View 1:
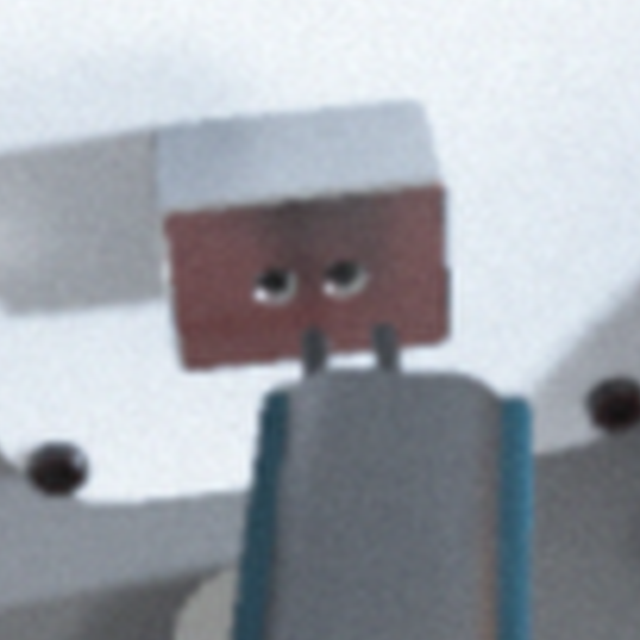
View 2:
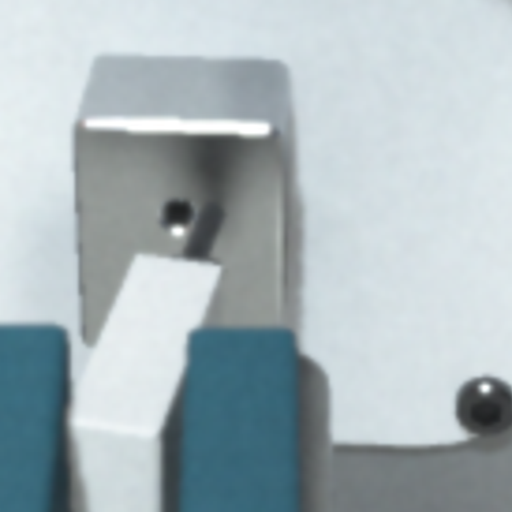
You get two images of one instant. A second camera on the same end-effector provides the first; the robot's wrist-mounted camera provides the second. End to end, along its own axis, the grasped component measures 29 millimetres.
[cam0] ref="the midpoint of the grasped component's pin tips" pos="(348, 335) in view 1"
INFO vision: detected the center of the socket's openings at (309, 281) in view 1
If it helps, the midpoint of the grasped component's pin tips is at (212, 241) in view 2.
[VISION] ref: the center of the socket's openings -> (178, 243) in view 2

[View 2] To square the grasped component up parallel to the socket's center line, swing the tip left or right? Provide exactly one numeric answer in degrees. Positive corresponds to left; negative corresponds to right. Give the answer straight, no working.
7

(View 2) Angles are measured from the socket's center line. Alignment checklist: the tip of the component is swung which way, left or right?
right

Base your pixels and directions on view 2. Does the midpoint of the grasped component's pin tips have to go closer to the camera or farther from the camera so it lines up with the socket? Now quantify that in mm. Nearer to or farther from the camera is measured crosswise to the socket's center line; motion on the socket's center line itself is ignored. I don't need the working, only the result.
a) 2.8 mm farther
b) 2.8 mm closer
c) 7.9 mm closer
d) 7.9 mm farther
a

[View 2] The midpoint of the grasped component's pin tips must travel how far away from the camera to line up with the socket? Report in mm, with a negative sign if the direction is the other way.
2.8

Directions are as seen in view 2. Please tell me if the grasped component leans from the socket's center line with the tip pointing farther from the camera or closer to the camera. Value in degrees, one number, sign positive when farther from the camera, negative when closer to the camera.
-4
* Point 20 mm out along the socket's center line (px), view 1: (339, 462)
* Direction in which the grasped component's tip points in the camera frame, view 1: [-0.13, -0.44, 0.89]
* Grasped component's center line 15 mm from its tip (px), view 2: (164, 364)
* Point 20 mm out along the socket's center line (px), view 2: (149, 400)
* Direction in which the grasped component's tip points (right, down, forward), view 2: [0.20, -0.49, 0.85]
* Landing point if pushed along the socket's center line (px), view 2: (216, 218)
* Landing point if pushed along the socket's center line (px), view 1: (343, 309)

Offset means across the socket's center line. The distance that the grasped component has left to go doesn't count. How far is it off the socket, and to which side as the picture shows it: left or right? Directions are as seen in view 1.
2.2 mm to the right

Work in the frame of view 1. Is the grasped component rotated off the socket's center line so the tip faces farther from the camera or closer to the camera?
Farther

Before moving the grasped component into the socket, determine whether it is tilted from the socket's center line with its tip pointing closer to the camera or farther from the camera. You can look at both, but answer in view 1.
Farther
